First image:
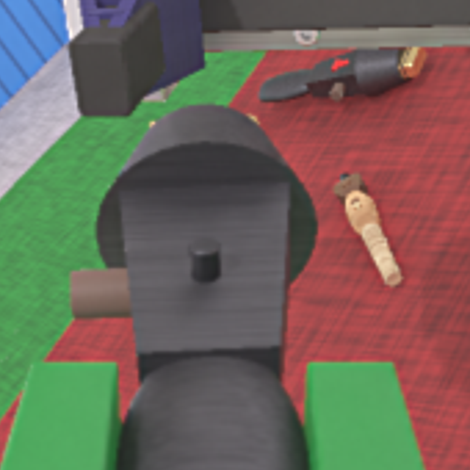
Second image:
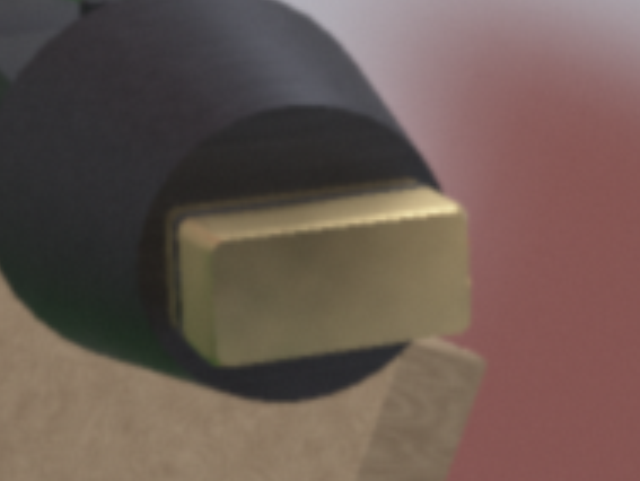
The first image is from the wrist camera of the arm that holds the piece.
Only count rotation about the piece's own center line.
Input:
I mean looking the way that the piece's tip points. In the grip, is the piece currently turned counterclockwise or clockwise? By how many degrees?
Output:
counterclockwise, 2.6 degrees
